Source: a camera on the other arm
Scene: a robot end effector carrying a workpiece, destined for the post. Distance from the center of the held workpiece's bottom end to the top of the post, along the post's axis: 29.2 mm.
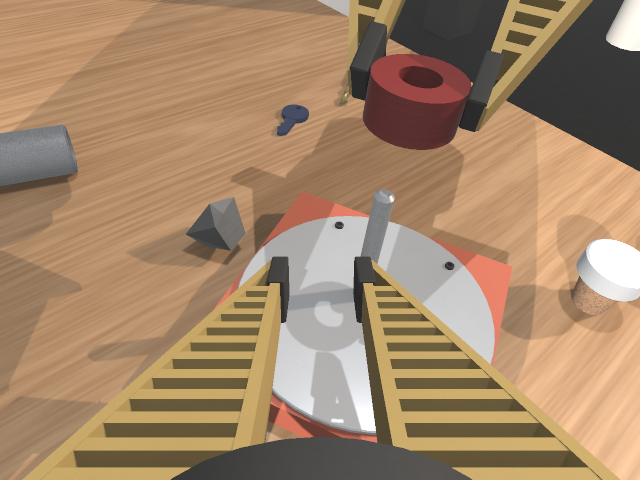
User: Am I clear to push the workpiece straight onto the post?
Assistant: Yes. It's lined up and straight, so slide it straight on.
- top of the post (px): (385, 193)
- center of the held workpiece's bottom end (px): (408, 122)
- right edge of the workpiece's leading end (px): (455, 133)
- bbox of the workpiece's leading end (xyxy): [362, 98, 455, 150]
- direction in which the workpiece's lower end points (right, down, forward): [-0.10, 0.69, 0.72]
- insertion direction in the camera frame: [-0.09, 0.69, 0.72]
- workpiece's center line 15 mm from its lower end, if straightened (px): (420, 78)
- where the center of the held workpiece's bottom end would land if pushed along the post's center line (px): (391, 192)
